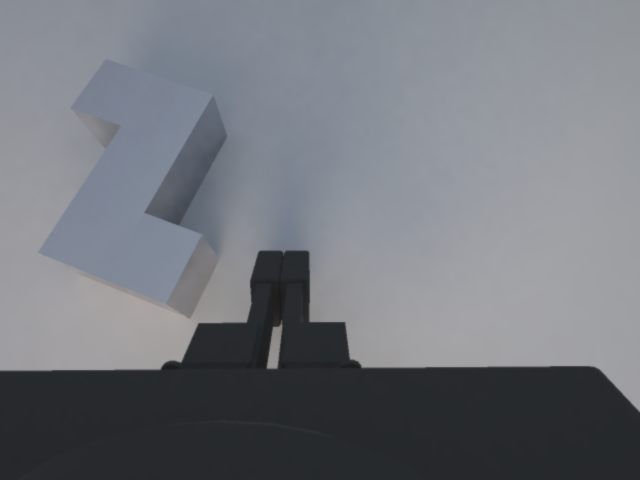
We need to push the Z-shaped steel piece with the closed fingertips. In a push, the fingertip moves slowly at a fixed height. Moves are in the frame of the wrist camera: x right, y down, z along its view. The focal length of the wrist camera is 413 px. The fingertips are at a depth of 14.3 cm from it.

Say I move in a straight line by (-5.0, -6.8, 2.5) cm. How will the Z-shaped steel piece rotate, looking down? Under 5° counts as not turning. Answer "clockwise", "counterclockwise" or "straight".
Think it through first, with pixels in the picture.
The push goes from (284, 272) to (166, 100).
In the picture, it goes mostly up.
The center of mass is at (146, 185). Projected to the push's height, it's at (151, 190).
The push's line passes right of the center of mass.
Pushing up, right of the center of mass, turns it counterclockwise.
Answer: counterclockwise
